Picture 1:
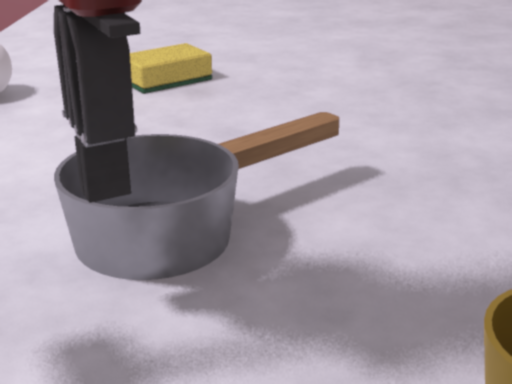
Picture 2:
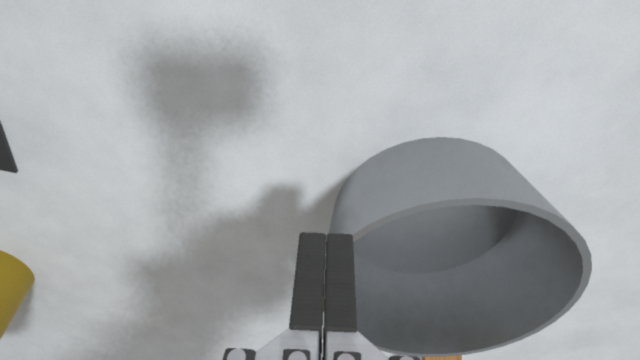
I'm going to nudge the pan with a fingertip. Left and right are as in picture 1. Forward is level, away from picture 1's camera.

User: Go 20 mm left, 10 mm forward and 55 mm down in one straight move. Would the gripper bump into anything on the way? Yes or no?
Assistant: Yes
